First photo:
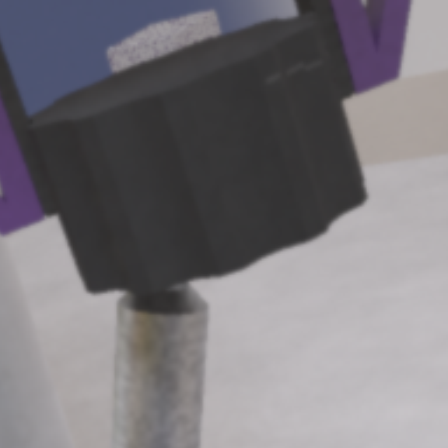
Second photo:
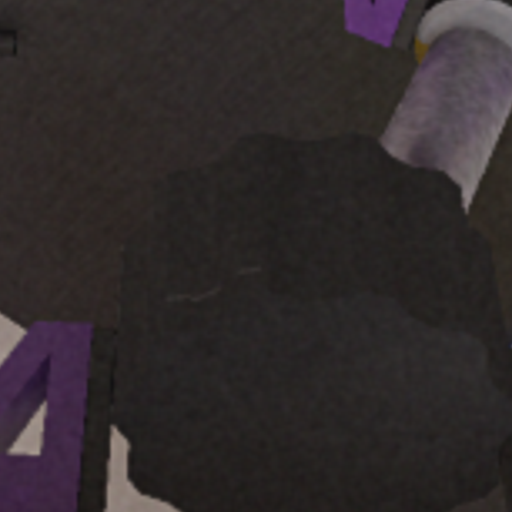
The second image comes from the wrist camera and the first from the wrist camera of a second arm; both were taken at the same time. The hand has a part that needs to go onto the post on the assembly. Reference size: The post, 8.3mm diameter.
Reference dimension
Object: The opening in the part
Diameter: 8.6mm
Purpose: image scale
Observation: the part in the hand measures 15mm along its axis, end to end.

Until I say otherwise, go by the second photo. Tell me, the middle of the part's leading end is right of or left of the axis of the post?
Left

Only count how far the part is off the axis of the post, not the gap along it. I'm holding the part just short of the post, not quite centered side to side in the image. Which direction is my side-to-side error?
Leftward.

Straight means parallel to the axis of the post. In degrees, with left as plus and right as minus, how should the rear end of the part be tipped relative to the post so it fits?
+21°
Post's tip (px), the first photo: (164, 283)
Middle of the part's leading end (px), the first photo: (219, 232)
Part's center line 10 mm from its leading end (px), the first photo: (184, 124)
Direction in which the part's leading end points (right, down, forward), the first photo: [0.35, 0.89, 0.28]
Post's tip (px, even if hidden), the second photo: (381, 260)
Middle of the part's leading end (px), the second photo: (304, 269)
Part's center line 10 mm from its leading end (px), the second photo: (310, 375)
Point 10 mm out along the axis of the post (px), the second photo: (338, 350)
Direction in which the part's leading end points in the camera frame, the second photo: [0.06, -0.59, 0.80]
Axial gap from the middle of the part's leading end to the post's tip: 5 mm
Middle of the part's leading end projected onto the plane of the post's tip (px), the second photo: (326, 227)
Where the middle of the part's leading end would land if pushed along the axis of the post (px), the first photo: (216, 287)

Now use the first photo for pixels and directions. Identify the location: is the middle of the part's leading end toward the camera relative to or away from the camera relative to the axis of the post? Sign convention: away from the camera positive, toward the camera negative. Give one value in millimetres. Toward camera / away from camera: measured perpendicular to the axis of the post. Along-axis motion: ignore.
0

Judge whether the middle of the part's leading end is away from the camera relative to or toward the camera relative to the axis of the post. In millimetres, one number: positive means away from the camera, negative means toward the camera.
0
